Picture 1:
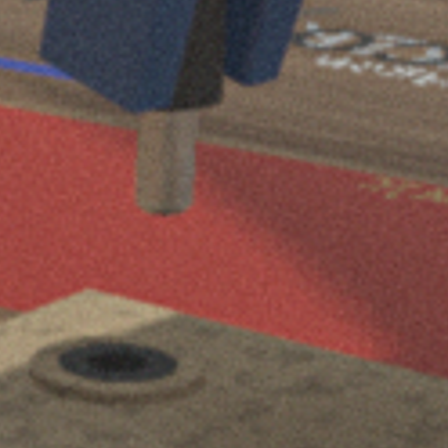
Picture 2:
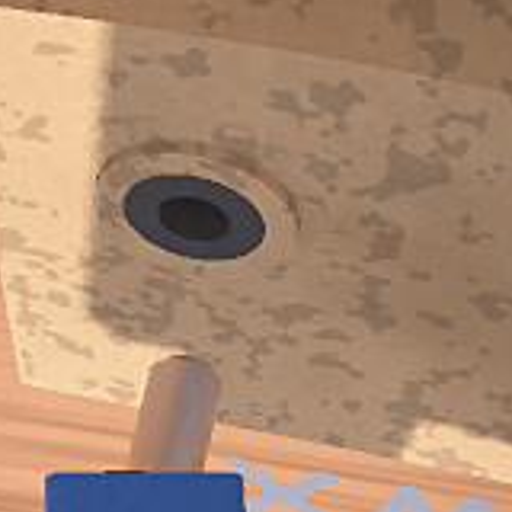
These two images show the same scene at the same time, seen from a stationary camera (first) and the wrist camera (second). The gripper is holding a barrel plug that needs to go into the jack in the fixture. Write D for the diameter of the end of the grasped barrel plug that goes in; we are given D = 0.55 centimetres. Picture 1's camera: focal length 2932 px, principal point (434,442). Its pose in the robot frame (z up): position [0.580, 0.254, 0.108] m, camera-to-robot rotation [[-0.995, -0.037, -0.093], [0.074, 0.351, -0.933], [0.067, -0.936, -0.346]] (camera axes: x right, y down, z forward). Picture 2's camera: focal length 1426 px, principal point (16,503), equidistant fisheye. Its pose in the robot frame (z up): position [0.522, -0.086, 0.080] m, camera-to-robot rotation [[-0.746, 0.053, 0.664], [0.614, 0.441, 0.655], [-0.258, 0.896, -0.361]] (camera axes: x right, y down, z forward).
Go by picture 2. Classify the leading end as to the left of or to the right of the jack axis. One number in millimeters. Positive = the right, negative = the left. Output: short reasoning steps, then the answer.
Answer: Leading end at (188,368), jack at (193,218)
Gap along the axis ≈ 15.1 mm
Pushed straight in, it lands at (227,204)
Its miss has a component of 29.4 px to the right
Scale that way ≈ 12.62 px/mm
Offset = 29.4 / 12.62 = 2.3 mm
=> +2.3
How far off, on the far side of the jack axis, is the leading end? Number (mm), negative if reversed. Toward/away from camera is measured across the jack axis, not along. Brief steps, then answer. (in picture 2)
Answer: Picture 2: leading end at (188,368), jack at (193,218)
Picture 1: leading end at (163,210), jack at (118,362)
Let g be the gap along the axis, d the offset away from picture 2's camera, and s the offset to the right in picture 2
s ≈ 2.3 mm
In picture 2 it looks 10.7 mm out along the axis: 0.83 g + 0.56 d - 0.01 s = 10.7
In picture 1 it looks 14.6 mm out along the axis: 0.95 g - 0.25 d - 0.21 s = 14.6
Solving: g = 15.0 mm, d = -3.2 mm
=> -3.2
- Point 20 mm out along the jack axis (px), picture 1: (124,161)
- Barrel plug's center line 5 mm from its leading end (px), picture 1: (165,159)
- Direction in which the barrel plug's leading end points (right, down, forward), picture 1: [-0.07, 0.94, 0.35]
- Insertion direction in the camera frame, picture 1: [-0.07, 0.94, 0.35]
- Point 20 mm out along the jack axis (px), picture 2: (139,437)
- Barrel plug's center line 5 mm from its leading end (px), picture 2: (174,428)
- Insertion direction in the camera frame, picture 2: [0.26, -0.90, 0.36]
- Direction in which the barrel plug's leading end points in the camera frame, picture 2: [0.26, -0.90, 0.36]
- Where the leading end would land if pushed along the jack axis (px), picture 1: (158,361)
